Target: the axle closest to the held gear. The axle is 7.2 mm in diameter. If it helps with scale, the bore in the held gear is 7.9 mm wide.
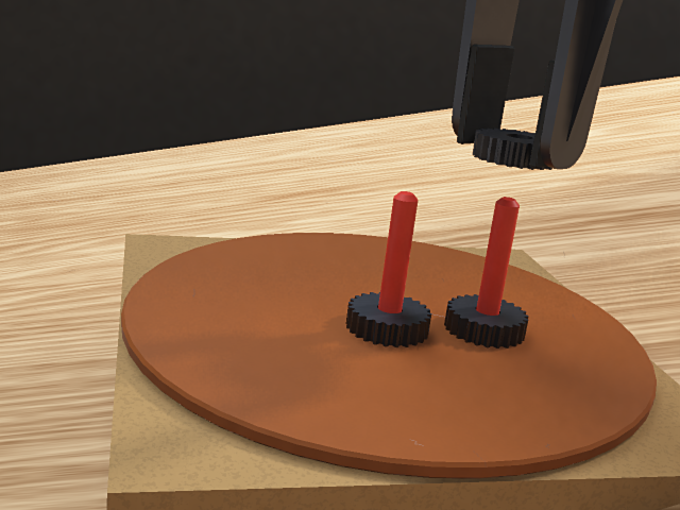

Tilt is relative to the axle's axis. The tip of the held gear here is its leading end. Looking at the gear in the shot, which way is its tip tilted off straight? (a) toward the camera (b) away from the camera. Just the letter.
a
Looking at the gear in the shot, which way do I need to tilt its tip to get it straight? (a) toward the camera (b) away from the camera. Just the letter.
b
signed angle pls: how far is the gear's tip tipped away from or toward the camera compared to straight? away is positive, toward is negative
-2°
